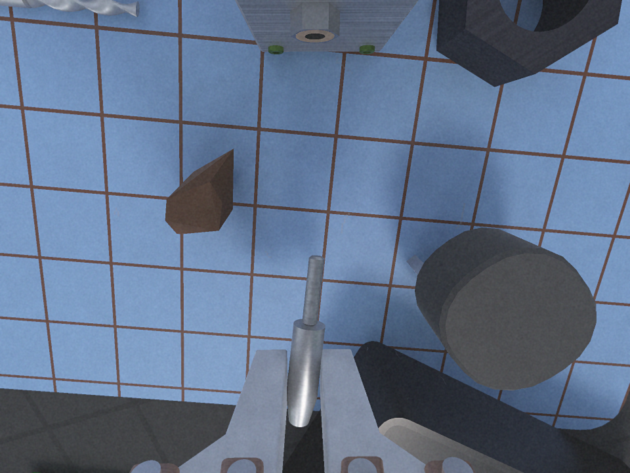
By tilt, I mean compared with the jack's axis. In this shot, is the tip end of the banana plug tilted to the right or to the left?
It's tilted to the right.
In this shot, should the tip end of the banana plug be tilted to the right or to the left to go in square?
It should be tilted to the left.
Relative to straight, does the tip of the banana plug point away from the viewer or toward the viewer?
away
